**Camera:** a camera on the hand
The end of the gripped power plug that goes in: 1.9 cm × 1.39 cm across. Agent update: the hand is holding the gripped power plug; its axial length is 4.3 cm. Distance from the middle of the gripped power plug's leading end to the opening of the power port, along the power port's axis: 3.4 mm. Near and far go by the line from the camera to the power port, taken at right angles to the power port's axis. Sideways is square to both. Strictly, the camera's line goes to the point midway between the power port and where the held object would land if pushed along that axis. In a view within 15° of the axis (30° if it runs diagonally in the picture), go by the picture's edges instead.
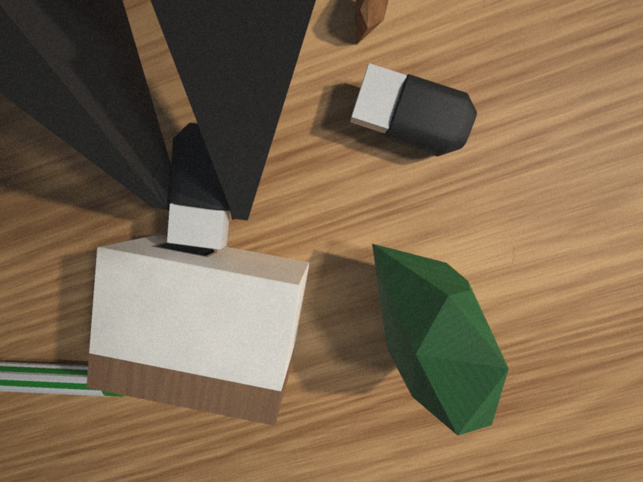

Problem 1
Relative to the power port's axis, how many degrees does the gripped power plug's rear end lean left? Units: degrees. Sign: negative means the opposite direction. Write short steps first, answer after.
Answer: Tip at (200, 243)
30 mm back along its center line: (207, 163)
If it were straight, that would be at (210, 164)
The difference has a component of 2.9 px left
At about 2.92 px/mm, that's 2.9 / 2.92 = 1.0 mm
Its rear end leans asin(1.0 / 30) = 2° that way, so its tip points right
Final answer: 2

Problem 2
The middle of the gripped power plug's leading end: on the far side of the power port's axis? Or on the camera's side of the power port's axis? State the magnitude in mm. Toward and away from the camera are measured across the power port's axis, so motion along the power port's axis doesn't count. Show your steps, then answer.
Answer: Tip at (200, 243), power port at (189, 248)
Gap along the axis ≈ 3.4 mm
Pushed straight in, it lands at (199, 252)
Its miss has a component of 2.9 px towards the camera
Scale that way ≈ 0.59 px/mm
Offset = 2.9 / 0.59 = 4.9 mm
Final answer: Camera's side, 4.9 mm

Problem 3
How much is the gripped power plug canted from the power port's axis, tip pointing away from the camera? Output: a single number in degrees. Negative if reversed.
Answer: -1

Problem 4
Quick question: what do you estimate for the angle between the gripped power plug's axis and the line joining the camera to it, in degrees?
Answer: 79 degrees

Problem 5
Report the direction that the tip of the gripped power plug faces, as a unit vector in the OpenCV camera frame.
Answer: [-0.14, 0.98, 0.14]

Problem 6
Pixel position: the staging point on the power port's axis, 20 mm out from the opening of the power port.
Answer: (195, 197)

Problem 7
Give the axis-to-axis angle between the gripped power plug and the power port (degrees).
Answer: 2 degrees
